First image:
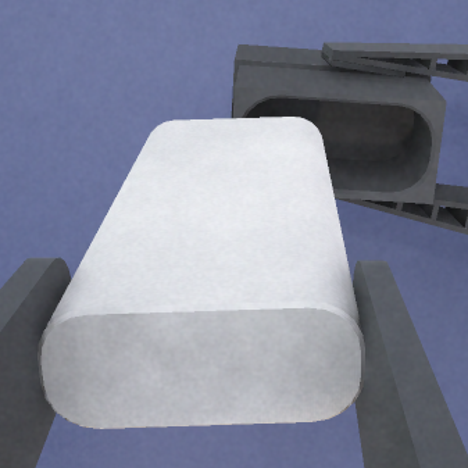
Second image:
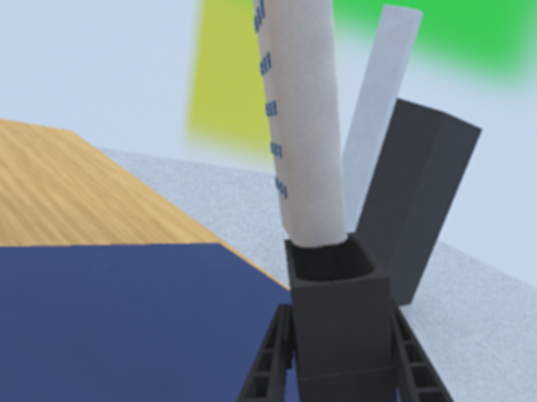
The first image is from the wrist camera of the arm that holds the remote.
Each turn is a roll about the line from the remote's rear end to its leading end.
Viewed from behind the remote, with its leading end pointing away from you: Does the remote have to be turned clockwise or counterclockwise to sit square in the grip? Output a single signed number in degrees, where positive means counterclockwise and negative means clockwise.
-2.6
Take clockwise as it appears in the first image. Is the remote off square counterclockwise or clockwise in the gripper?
counterclockwise
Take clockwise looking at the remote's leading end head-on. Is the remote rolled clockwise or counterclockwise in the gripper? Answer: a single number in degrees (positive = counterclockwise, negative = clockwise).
-2.6
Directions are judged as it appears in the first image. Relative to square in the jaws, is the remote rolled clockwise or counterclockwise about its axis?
counterclockwise
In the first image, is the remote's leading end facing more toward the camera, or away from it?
away
